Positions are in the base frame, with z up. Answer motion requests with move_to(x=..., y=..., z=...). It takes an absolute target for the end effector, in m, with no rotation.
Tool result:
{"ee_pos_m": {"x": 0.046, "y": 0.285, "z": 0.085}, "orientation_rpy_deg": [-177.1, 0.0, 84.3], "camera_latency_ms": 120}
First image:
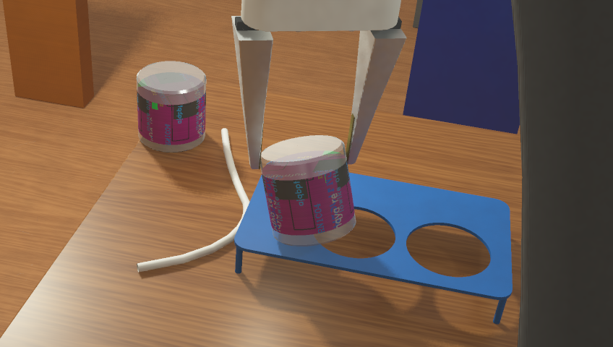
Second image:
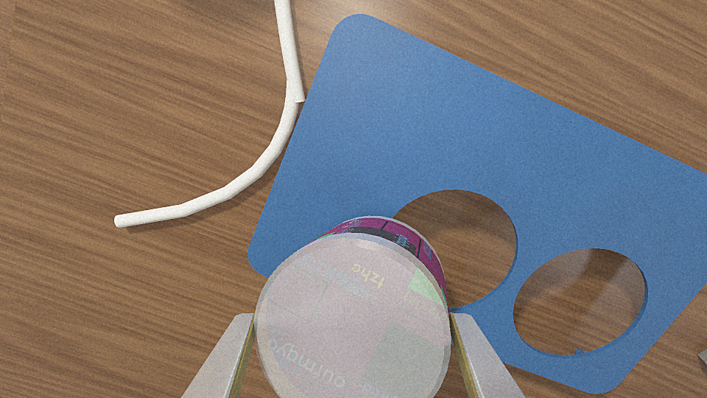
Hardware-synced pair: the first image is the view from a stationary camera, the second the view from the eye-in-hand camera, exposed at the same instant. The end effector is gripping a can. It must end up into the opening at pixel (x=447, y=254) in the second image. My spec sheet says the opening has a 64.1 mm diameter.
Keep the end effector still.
move_to(x=0.046, y=0.285, z=0.085)
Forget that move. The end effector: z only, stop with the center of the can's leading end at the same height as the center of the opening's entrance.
move_to(x=0.046, y=0.285, z=0.074)
